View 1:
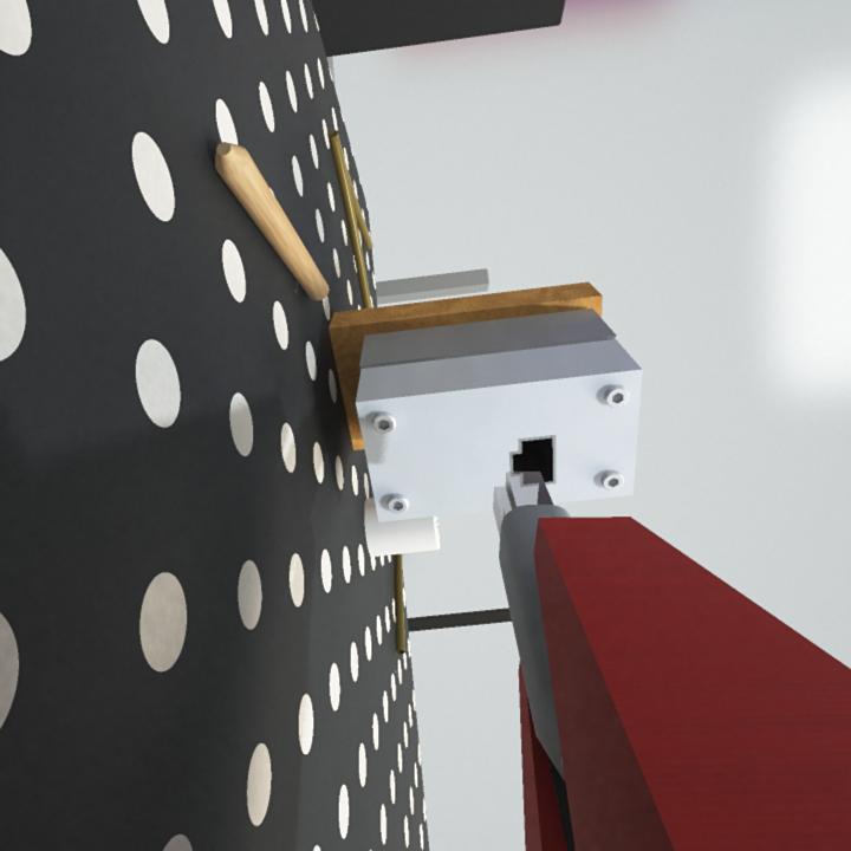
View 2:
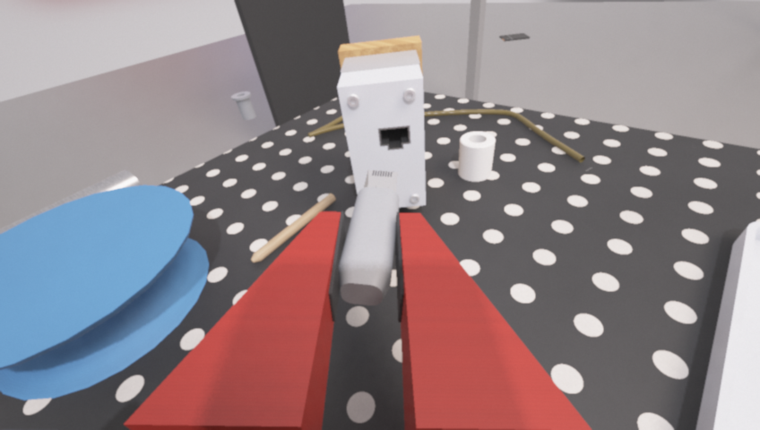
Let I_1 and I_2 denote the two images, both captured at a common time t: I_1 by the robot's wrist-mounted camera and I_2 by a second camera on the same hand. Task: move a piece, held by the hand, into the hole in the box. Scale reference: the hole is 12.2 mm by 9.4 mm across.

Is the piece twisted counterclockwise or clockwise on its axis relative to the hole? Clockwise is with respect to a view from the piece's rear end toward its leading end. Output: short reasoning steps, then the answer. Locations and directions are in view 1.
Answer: Across its leading end, its midline runs from (498, 496) to (542, 496)
Matched to the hole, that would run from (498, 498) to (542, 494)
So it's rolled about 7° clockwise
Answer: Clockwise
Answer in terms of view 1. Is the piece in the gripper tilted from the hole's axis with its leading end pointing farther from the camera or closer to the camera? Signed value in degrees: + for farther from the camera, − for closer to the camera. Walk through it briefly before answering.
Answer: Leading end at (520, 496)
10 mm back along its center line: (529, 524)
If it were straight, that would be at (530, 528)
The difference has a component of 4.2 px closer to the camera
At about 4.23 px/mm, that's 4.2 / 4.23 = 1.0 mm
Its rear end leans asin(1.0 / 10) = 6° that way, so its leading end points farther from the camera
Answer: 6
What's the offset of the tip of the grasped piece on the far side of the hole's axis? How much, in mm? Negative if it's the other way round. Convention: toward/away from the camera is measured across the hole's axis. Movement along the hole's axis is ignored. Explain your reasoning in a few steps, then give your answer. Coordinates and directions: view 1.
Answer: View 1: leading end at (520, 496), hole at (537, 461)
View 2: leading end at (382, 177), hole at (394, 136)
Let g be the gap along the axis, d the offset away from view 1's camera, and s the offset to the right in view 1
s ≈ -5.7 mm
In view 1 it looks 5.5 mm out along the axis: 0.57 g + 0.82 d + 0.03 s = 5.5
In view 2 it looks -5.8 mm across the axis (right is positive): 0.97 d - 0.25 s = -5.8
Solving: g = 20.7 mm, d = -7.4 mm
Answer: -7.4
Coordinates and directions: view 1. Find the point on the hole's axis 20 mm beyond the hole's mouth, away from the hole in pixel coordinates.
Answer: (556, 514)
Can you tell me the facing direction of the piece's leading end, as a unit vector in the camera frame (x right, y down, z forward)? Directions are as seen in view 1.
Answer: [-0.01, -0.40, 0.92]
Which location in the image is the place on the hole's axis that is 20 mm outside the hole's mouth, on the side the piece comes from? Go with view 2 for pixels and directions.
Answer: (396, 159)
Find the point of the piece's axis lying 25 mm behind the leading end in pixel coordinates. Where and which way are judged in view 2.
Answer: (375, 218)
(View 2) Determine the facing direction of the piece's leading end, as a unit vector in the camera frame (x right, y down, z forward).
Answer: [0.11, -0.65, 0.75]
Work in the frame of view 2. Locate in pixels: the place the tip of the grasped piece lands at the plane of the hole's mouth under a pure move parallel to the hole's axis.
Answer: (382, 152)
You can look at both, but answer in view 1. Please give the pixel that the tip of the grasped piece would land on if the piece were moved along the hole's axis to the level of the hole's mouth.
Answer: (505, 443)
